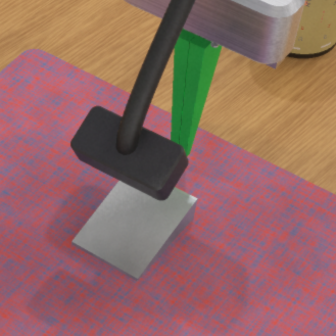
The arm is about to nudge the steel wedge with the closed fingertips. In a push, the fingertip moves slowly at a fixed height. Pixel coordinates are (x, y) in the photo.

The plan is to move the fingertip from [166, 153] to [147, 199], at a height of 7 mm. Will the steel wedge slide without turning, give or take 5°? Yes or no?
Yes
